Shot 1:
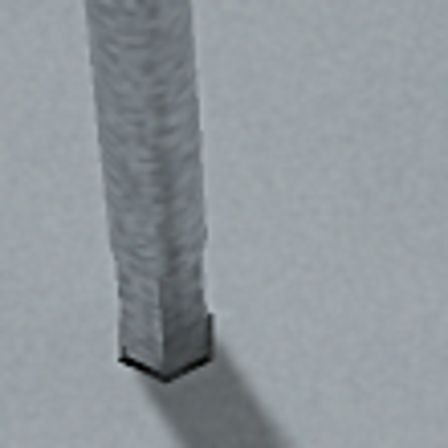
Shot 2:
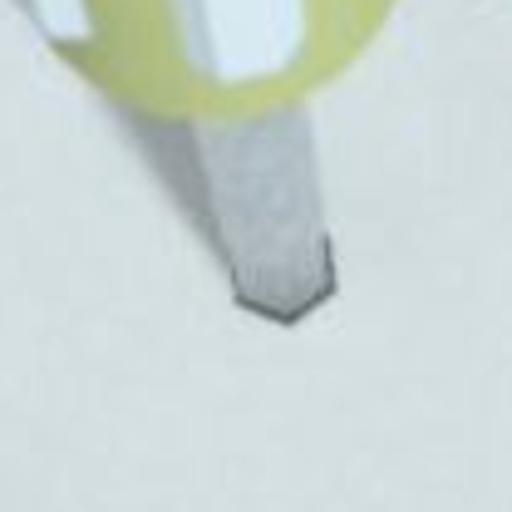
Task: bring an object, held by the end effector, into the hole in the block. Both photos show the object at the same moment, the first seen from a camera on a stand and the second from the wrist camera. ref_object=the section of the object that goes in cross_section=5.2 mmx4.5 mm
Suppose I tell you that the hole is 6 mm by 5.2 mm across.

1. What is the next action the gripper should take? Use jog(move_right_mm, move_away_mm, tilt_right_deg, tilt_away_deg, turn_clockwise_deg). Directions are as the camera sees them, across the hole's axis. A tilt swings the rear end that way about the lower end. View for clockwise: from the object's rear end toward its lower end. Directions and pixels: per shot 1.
jog(0.0, 0.1, 0, 0, 0)
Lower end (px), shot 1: [166, 337]
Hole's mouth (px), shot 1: [166, 338]
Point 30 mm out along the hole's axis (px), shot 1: [138, 3]
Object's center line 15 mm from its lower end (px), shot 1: [153, 182]
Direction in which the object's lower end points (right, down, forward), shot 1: [-0.01, 0.50, 0.87]
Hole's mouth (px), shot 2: [282, 269]
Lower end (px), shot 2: [282, 267]
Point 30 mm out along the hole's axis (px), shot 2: [245, 91]
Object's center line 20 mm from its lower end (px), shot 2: [258, 152]
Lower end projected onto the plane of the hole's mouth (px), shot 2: [282, 268]
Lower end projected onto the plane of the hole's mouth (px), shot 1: [166, 339]
